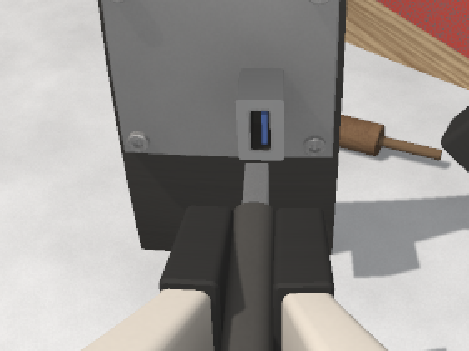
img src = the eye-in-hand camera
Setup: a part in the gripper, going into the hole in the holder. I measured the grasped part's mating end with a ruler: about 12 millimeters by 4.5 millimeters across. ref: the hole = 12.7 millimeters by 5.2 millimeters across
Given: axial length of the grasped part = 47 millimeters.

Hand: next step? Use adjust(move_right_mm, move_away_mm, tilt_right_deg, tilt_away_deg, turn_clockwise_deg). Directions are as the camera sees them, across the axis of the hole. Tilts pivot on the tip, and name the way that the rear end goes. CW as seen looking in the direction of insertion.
adjust(-0.2, 12.1, 0, 0, 0)

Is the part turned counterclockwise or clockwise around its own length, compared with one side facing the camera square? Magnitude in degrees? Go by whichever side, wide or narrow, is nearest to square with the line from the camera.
counterclockwise, 4°
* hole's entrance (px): (260, 131)
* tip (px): (257, 184)
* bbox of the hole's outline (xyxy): [249, 111, 271, 150]
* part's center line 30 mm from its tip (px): (251, 304)
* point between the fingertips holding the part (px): (255, 248)
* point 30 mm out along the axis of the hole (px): (255, 212)
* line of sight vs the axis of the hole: 37°

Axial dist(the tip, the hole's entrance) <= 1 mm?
no
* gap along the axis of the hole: 34 mm
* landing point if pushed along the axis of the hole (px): (263, 92)
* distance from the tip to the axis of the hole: 12 mm
